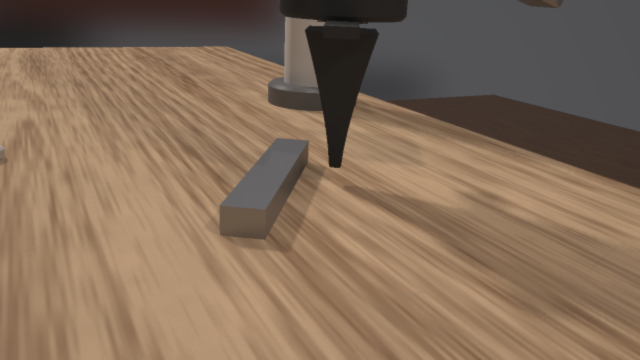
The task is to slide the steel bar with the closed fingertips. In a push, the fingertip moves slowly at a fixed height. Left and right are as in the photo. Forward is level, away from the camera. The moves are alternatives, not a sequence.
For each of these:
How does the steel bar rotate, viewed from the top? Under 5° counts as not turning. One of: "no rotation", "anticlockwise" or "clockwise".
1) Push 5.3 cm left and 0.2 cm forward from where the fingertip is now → anticlockwise
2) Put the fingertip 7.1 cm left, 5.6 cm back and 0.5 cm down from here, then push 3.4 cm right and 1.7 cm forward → anticlockwise
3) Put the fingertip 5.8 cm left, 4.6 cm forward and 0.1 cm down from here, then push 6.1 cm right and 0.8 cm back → clockwise
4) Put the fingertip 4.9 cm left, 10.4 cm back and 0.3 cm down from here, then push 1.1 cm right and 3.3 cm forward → no rotation
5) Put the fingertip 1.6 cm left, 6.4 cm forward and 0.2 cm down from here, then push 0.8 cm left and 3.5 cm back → no rotation
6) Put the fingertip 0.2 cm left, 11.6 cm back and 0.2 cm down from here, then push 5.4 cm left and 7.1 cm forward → clockwise
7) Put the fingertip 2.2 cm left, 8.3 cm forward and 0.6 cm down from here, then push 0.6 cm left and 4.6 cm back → no rotation
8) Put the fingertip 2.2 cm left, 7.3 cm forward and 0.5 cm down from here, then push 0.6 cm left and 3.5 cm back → no rotation
